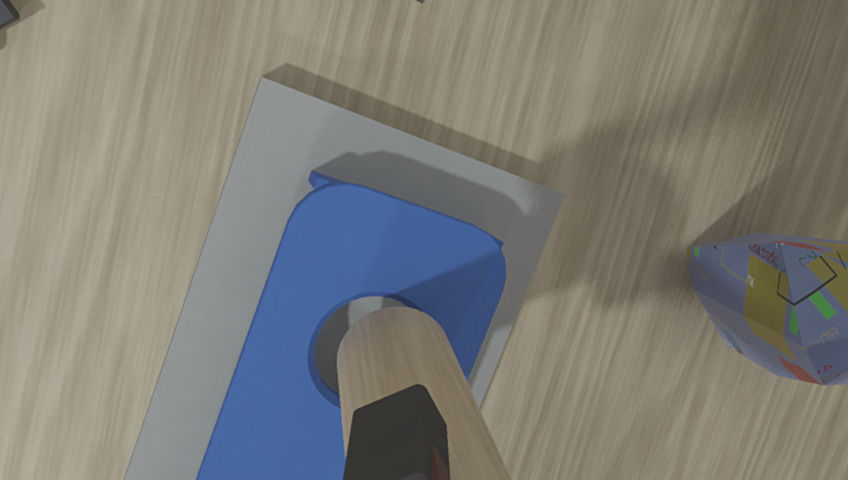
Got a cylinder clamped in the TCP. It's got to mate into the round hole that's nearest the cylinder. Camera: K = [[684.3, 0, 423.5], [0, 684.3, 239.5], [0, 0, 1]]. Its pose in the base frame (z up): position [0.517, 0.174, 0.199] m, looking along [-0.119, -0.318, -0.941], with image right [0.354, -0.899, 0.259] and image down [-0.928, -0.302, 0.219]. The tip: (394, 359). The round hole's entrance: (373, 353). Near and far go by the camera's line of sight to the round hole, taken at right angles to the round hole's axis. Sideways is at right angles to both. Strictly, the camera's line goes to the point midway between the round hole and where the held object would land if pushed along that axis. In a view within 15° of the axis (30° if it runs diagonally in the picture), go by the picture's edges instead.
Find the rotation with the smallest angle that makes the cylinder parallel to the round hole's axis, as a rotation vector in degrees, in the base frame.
[4, 6, 0]
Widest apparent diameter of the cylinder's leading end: 115 px
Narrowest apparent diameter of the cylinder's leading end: 102 px
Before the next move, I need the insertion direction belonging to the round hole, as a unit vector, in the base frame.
[0.00, 0.00, -1.00]
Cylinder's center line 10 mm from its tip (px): (399, 377)
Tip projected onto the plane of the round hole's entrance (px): (389, 351)
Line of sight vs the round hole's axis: 25°
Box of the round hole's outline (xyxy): [315, 298, 428, 406]
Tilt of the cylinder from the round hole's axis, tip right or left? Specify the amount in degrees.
Right, 7°
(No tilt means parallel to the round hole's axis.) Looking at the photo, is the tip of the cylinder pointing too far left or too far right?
It's pointing too far right.
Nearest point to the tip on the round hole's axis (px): (376, 361)
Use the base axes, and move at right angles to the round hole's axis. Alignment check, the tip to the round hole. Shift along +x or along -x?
-x
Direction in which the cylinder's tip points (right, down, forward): [-0.16, -0.29, 0.94]
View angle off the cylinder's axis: 28°
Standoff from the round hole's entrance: 5 mm
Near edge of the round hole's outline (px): (347, 306)
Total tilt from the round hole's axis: 7°
